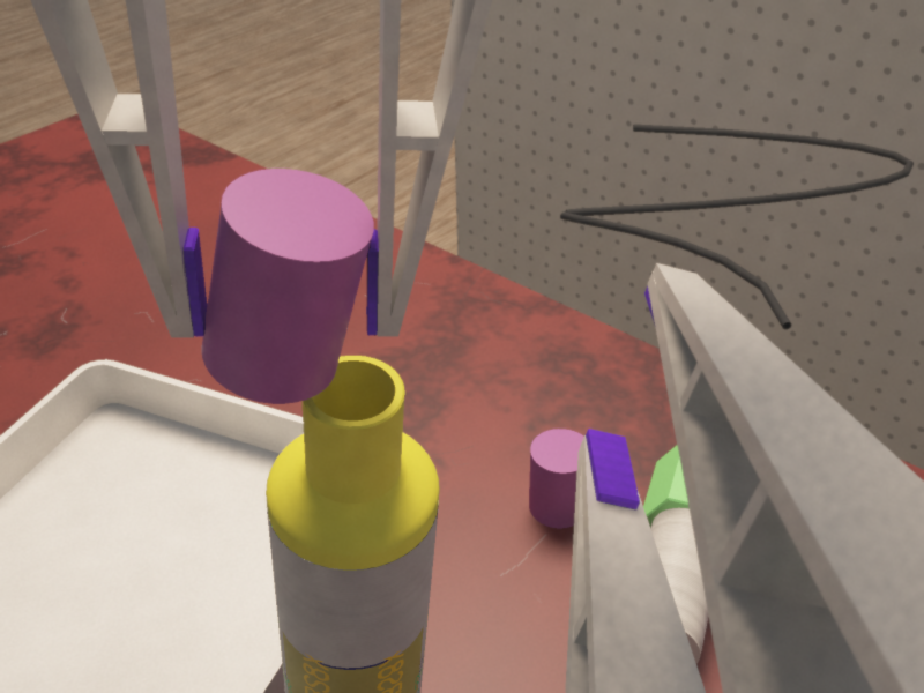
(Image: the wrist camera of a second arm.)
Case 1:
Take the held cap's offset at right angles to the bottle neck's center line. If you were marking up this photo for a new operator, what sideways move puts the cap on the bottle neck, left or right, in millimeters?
Right, 11.6 mm

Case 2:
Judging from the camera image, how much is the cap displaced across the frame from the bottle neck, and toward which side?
11.6 mm toward the left

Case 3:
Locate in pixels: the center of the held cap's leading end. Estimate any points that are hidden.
[270, 356]

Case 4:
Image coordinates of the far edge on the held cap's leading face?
[270, 311]

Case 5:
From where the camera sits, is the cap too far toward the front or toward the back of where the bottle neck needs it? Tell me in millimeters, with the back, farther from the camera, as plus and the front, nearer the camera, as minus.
+2.9 mm

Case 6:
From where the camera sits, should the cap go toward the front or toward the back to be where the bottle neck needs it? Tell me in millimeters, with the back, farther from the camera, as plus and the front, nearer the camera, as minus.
-2.9 mm

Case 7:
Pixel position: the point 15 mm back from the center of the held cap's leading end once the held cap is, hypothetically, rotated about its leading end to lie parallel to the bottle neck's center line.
[263, 274]

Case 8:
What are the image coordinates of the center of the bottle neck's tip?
[353, 389]

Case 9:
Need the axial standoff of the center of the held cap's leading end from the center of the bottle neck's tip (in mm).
4.7

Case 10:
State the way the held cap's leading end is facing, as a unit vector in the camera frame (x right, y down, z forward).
[-0.28, 0.72, 0.64]

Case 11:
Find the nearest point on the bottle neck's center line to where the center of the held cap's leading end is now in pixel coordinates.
[353, 366]

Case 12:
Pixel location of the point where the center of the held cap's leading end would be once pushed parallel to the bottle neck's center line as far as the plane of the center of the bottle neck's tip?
[272, 379]

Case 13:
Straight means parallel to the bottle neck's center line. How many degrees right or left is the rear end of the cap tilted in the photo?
11.4° right.

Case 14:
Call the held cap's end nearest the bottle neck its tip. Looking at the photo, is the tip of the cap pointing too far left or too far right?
It's pointing too far left.

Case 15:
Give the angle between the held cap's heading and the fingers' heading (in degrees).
12.4

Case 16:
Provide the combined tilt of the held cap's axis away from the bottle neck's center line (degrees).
11.4
